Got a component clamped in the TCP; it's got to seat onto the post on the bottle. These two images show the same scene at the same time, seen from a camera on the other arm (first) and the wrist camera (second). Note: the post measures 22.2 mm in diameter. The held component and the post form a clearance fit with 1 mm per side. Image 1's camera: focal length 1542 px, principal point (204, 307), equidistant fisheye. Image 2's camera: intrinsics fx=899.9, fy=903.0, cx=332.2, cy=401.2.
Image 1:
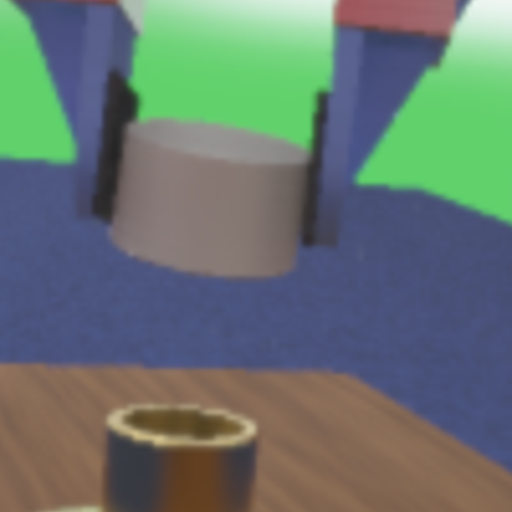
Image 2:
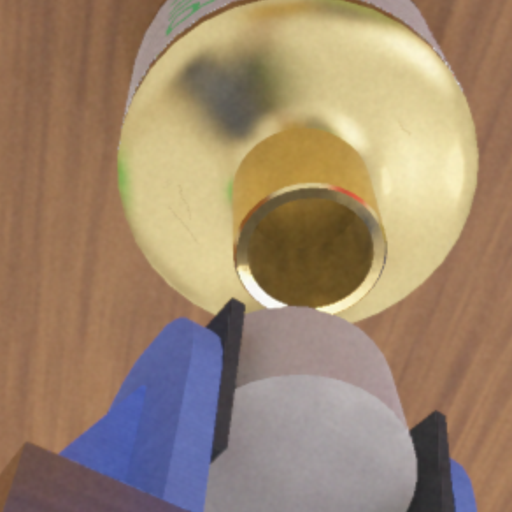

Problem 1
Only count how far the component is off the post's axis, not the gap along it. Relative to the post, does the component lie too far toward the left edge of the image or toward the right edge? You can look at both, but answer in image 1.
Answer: It lies too far toward the right edge.

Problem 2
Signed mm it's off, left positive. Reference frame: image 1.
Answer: -0.7 mm

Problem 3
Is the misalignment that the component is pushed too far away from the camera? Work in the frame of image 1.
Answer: Yes

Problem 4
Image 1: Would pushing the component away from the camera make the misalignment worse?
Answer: Yes

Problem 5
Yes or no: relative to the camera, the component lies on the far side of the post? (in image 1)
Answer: Yes

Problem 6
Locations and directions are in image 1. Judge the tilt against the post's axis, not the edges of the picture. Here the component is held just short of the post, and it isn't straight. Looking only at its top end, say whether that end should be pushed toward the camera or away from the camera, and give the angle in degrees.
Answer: Away from the camera, 7°

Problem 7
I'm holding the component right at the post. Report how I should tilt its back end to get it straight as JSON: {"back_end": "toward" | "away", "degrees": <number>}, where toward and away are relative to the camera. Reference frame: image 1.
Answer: {"back_end": "away", "degrees": 7}

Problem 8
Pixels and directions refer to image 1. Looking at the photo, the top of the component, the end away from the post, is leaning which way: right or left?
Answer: right

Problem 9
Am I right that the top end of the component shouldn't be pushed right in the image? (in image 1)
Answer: Yes
